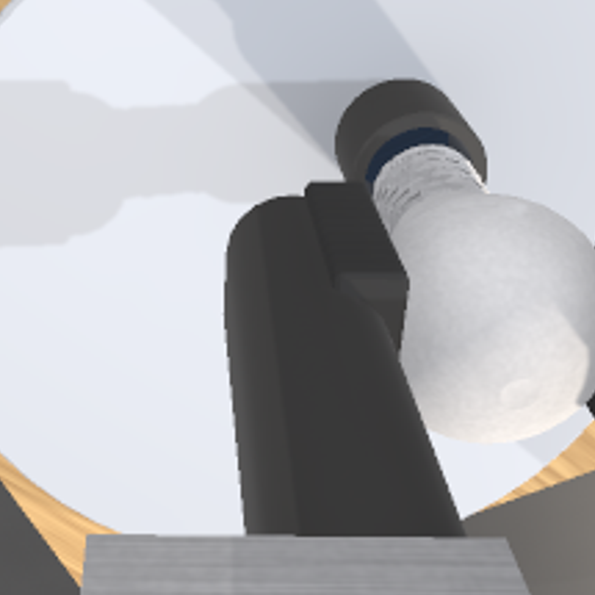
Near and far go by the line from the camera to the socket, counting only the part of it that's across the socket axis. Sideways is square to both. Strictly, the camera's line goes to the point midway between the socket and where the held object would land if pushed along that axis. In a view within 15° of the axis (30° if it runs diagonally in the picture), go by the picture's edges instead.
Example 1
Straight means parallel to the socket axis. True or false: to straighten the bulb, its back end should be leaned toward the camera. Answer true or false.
true
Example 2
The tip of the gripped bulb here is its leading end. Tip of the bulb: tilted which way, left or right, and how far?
1.8° to the right
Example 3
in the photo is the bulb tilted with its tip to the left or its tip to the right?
right
